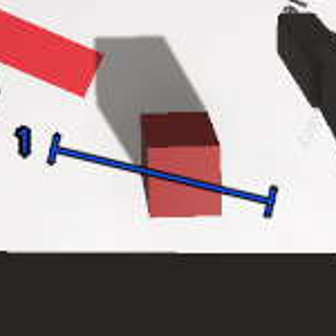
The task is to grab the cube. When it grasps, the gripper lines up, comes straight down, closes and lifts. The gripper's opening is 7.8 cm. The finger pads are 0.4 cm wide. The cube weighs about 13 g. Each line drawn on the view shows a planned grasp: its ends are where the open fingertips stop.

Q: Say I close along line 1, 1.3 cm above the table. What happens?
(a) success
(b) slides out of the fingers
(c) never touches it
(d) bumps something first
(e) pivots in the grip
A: a
